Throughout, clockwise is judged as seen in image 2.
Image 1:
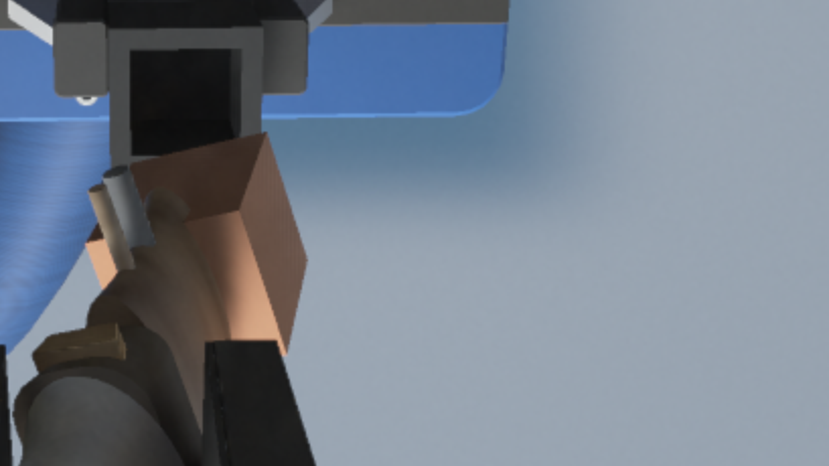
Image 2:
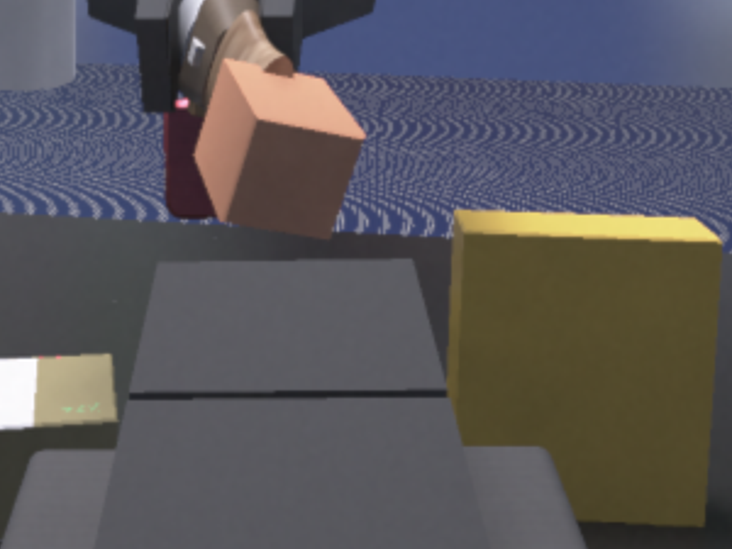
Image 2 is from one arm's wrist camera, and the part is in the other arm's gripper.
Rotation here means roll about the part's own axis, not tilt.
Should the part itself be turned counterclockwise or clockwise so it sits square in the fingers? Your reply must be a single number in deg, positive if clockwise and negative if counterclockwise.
-19
